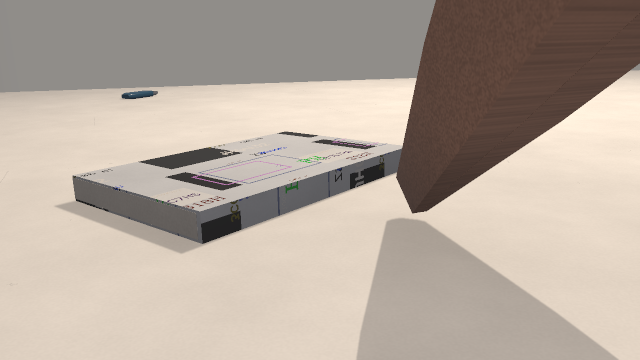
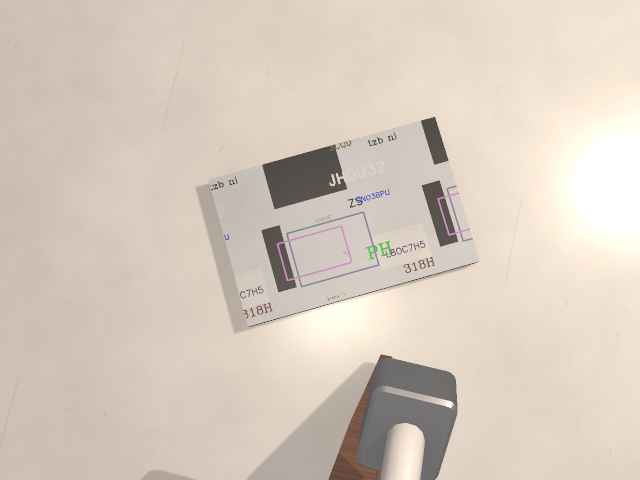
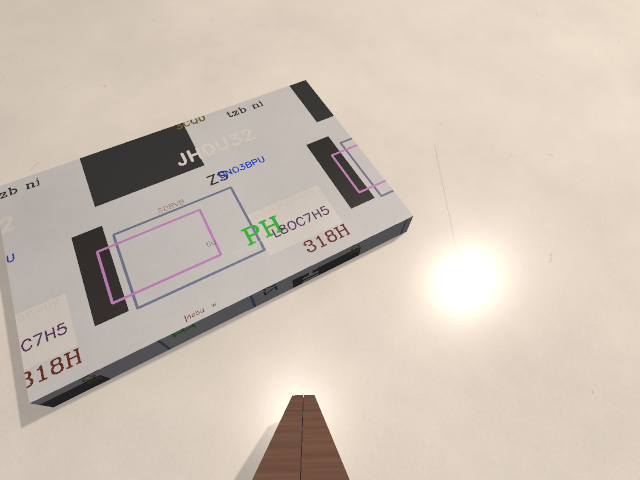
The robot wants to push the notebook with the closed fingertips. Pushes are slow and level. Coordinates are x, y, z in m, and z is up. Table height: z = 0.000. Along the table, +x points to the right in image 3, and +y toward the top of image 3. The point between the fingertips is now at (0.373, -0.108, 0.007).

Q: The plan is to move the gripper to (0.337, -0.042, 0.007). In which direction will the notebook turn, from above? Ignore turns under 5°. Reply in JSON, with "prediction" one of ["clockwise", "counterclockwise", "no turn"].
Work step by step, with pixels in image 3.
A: The push goes from (303, 415) to (213, 219).
In image 3, it goes mostly up.
The center of mass is at (205, 210).
The push's line passes through the center of mass.
Pushing up, through the center of mass, slides it with almost no turn.
Answer: {"prediction": "no turn"}
